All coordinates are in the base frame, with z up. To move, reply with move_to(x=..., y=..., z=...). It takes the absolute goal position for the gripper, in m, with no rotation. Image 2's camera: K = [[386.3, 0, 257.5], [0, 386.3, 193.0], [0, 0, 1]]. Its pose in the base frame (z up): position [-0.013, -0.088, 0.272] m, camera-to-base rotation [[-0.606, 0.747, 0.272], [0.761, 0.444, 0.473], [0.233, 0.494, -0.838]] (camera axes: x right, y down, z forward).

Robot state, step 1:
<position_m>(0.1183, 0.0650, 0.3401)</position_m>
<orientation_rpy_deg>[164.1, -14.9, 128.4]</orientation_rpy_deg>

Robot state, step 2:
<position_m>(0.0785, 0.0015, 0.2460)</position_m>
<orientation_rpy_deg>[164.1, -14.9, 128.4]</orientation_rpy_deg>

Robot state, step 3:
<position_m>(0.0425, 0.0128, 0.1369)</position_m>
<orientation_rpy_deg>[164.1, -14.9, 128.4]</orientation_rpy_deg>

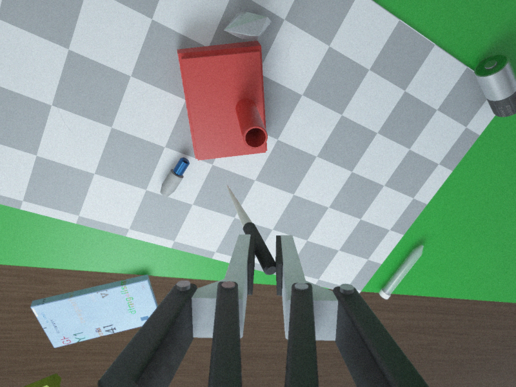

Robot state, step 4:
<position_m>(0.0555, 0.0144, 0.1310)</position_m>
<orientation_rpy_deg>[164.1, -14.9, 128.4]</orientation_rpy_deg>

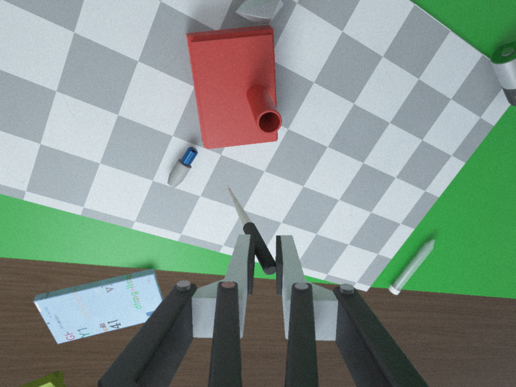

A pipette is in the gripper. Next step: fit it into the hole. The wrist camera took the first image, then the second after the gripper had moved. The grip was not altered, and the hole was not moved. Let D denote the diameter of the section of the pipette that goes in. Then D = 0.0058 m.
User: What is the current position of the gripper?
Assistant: (0.0555, 0.0144, 0.1310)
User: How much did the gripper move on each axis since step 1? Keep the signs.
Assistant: (-0.0628, -0.0506, -0.2091)
